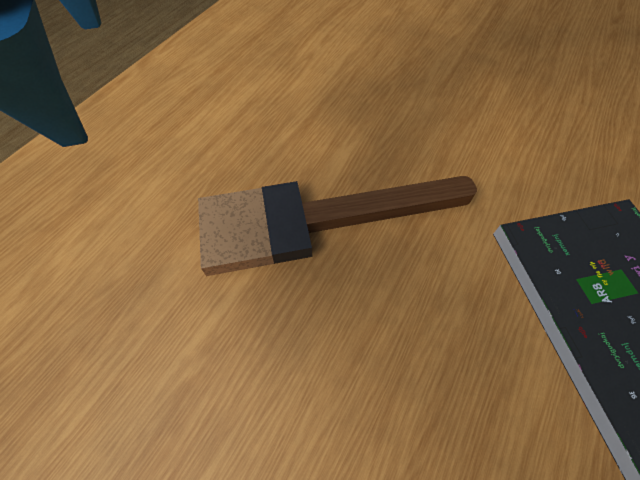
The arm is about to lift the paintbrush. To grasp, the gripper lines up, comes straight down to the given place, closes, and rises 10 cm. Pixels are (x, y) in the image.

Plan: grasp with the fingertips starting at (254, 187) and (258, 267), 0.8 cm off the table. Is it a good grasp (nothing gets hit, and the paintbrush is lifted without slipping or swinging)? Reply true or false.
true
